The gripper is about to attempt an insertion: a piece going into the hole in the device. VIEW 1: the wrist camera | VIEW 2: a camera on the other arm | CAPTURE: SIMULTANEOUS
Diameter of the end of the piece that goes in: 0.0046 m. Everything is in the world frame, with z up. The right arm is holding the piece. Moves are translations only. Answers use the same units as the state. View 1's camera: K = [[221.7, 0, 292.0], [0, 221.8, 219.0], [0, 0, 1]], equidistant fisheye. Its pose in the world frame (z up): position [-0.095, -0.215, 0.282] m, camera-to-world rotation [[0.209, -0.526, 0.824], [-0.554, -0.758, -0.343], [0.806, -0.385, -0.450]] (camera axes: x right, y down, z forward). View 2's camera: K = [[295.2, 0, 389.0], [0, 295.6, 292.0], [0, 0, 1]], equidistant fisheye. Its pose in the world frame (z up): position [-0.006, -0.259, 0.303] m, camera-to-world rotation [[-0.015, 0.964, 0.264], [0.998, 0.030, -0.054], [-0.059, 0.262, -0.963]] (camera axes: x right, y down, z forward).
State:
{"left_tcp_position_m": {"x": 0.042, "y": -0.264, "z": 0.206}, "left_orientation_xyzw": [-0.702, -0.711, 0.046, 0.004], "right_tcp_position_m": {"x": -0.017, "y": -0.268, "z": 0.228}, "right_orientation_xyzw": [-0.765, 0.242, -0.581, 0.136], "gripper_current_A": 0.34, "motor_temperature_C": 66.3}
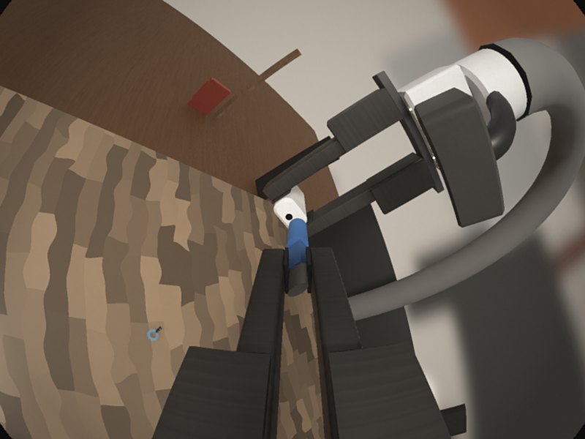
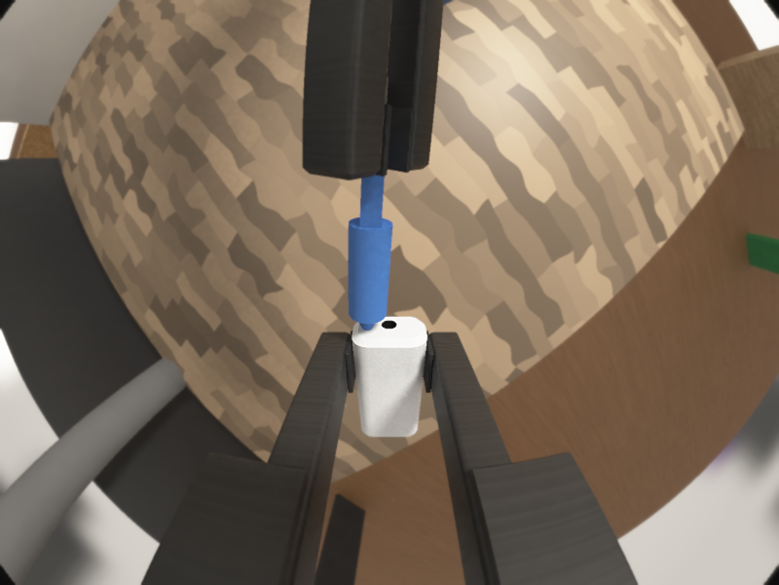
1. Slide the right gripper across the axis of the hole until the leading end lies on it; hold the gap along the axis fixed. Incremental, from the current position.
{"x": -0.001, "y": 0.007, "z": -0.002}
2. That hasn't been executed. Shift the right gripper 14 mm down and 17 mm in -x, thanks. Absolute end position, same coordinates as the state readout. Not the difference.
{"x": -0.034, "y": -0.268, "z": 0.214}
